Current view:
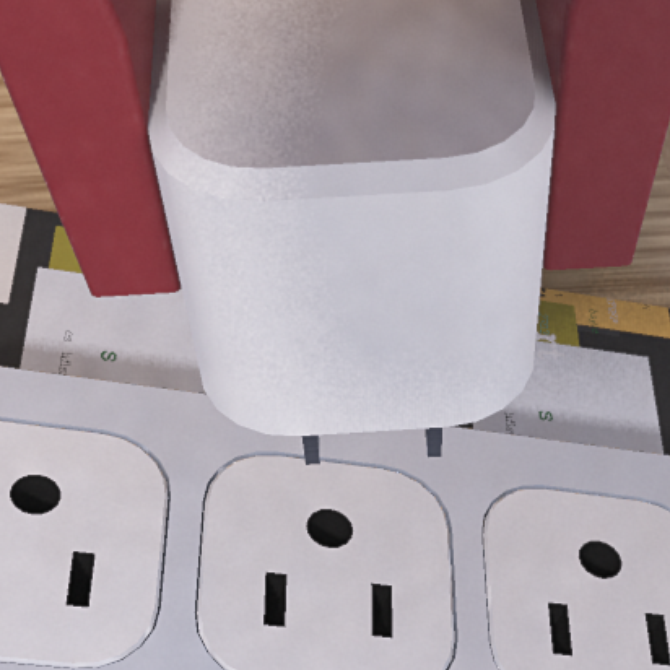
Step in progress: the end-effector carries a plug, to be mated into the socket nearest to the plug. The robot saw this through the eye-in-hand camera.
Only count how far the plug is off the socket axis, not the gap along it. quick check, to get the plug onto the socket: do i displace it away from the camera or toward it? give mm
toward the camera, 5.7 mm
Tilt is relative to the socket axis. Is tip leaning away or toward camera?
away
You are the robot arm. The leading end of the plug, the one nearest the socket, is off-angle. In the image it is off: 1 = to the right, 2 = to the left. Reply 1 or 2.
1
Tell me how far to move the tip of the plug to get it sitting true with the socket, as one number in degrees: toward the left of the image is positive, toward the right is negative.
14°
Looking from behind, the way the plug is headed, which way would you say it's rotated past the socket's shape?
Counterclockwise.
